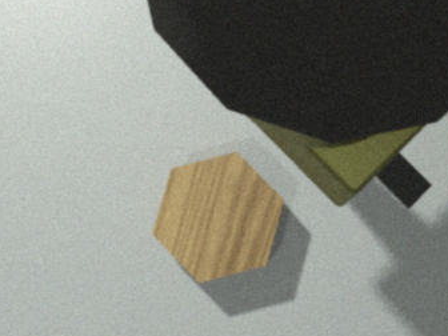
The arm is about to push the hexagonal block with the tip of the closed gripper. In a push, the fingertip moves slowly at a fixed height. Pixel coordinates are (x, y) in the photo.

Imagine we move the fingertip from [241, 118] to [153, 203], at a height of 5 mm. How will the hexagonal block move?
It slides, and turns counterclockwise by about 55° (seen from above).
